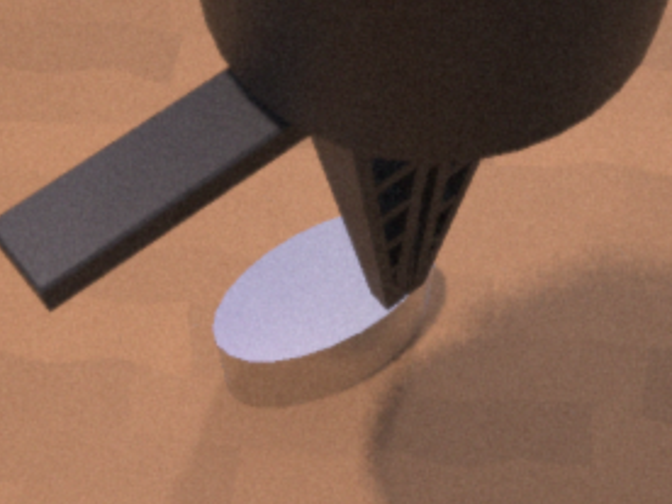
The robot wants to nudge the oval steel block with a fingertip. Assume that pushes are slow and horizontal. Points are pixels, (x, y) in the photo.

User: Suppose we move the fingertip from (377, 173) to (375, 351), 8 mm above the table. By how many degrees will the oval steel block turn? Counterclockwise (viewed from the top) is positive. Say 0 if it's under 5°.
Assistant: -41

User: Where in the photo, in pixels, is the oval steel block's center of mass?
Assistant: (327, 310)
